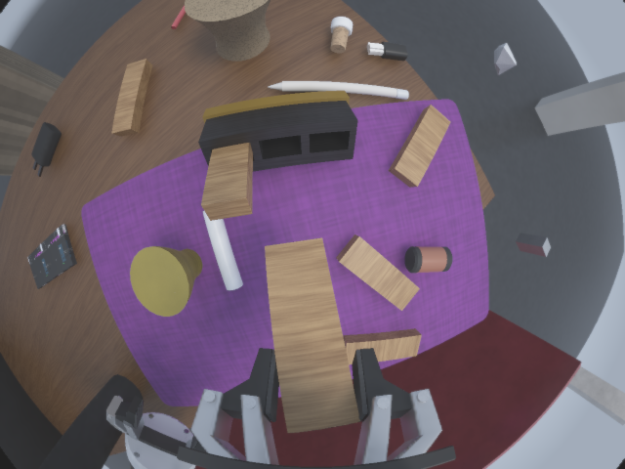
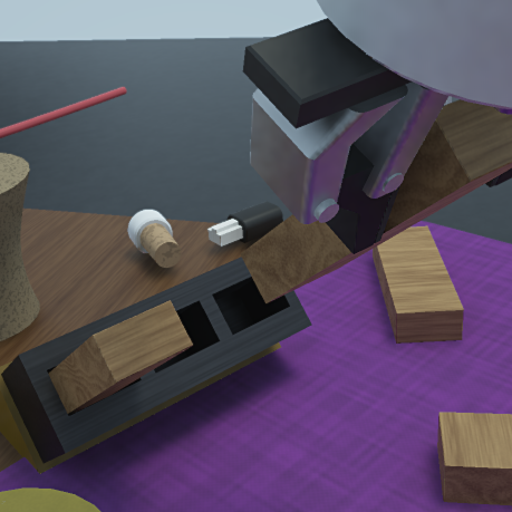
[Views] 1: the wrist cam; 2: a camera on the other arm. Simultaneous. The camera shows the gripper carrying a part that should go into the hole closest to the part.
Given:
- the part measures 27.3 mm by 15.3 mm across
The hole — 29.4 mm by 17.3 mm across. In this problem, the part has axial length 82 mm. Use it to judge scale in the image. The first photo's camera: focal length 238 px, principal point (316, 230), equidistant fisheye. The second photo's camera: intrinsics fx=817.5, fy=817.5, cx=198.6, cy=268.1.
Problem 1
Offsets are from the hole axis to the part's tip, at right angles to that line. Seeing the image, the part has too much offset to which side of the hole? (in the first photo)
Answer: The right
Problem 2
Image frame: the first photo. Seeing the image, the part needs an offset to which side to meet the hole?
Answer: The left
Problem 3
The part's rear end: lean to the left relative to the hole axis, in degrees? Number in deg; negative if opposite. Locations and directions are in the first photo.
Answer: 0
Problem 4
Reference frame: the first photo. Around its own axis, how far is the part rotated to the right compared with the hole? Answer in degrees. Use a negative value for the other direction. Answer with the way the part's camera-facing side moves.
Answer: 0
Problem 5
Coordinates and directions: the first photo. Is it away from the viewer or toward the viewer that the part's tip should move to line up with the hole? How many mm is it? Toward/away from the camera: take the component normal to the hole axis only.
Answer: 0 mm
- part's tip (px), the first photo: (294, 249)
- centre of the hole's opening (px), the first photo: (280, 147)
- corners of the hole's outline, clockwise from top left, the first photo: (258, 140), (300, 135), (301, 154), (262, 159)
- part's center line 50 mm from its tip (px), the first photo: (310, 352)
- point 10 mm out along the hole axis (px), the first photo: (281, 155)
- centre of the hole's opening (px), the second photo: (178, 335)
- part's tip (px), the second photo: (290, 261)
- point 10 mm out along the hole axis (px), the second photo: (188, 329)
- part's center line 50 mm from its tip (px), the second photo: (397, 191)
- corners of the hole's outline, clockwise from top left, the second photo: (134, 330), (199, 300), (220, 341), (155, 373)
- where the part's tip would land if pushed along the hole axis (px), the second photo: (179, 334)
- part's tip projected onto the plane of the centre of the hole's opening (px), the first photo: (282, 147)
